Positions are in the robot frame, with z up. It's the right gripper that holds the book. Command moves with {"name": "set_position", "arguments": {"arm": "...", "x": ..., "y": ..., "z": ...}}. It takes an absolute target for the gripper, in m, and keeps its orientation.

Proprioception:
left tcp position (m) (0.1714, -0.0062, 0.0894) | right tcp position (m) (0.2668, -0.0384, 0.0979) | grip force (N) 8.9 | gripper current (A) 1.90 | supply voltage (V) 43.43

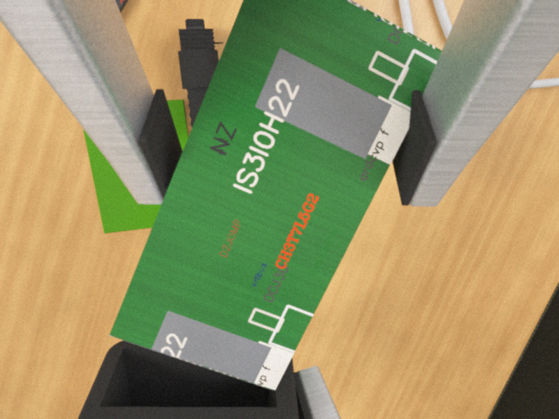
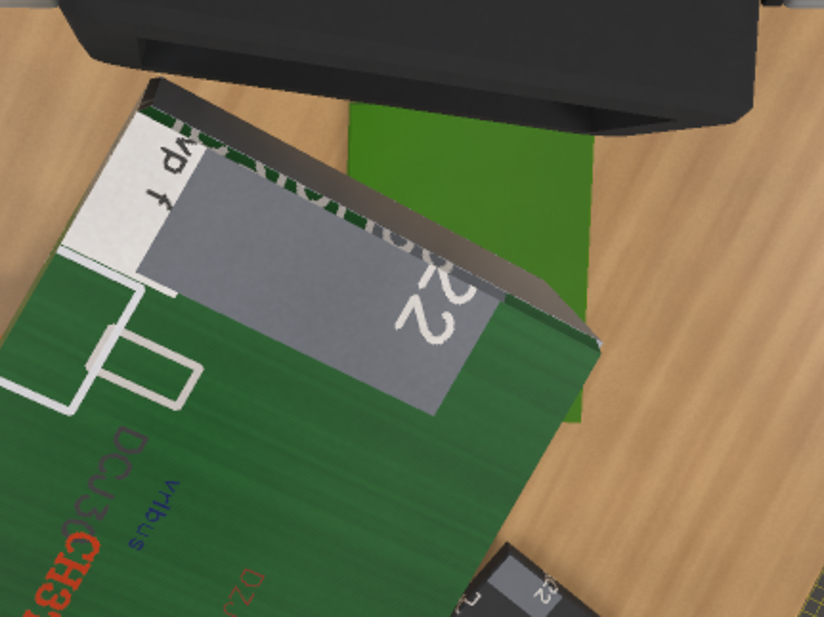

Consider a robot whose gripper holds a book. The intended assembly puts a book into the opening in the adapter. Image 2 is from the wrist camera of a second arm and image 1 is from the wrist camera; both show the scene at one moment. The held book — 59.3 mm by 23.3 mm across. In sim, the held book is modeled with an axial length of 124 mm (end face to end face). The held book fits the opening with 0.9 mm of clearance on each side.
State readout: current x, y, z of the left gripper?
(0.1714, -0.0062, 0.0894)

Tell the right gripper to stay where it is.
{"name": "set_position", "arguments": {"arm": "right", "x": 0.2668, "y": -0.0384, "z": 0.0979}}
